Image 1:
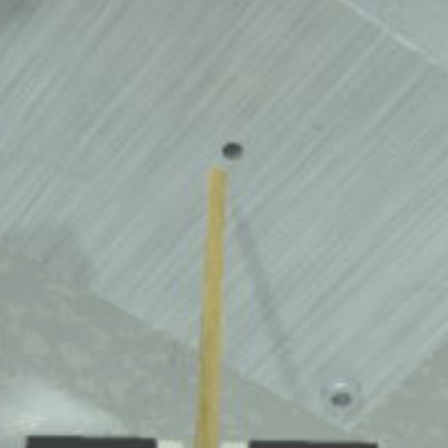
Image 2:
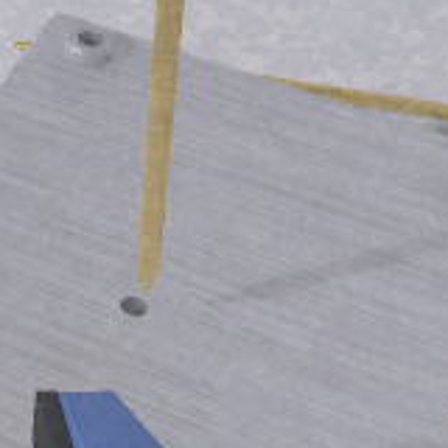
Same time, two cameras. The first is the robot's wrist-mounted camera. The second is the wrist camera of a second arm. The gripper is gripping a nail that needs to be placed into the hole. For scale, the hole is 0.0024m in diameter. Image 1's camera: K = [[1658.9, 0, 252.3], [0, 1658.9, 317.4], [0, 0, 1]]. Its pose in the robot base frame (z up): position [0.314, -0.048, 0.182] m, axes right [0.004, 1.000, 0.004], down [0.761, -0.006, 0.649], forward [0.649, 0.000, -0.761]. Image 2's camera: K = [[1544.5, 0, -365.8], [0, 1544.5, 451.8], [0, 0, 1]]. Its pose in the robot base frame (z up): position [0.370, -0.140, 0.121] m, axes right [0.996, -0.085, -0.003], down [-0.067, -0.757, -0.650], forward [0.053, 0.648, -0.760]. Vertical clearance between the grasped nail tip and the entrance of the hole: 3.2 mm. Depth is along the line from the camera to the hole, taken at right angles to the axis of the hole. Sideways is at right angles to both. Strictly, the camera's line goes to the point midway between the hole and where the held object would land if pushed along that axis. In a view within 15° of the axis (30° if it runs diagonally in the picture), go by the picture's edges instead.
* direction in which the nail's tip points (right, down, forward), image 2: [0.19, 0.63, 0.76]
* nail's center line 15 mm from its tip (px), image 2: (157, 152)
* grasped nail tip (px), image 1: (216, 165)
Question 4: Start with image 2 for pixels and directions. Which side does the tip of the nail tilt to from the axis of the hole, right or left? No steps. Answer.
right
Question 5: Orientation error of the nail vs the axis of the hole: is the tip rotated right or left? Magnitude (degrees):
9.6 deg right
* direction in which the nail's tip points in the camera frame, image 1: [0.00, -0.49, 0.87]
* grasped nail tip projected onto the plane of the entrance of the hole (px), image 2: (136, 321)
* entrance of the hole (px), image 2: (134, 306)
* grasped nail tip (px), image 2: (146, 292)
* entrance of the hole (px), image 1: (233, 151)
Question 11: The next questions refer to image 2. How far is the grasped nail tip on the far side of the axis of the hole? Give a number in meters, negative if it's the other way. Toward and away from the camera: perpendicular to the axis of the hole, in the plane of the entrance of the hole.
-0.0017
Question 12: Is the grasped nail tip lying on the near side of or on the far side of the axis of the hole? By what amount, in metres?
0.0017 m to the near side
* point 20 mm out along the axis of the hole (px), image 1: (232, 263)
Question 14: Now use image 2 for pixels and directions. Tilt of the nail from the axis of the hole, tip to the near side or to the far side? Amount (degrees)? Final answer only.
5.4 deg to the far side
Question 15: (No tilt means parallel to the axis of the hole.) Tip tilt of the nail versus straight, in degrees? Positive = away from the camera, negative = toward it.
+5.4°
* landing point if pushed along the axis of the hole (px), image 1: (217, 149)
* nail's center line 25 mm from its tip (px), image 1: (212, 272)
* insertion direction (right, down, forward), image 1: [0.00, -0.65, 0.76]
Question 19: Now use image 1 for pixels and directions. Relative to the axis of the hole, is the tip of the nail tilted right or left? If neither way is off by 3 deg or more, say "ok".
ok
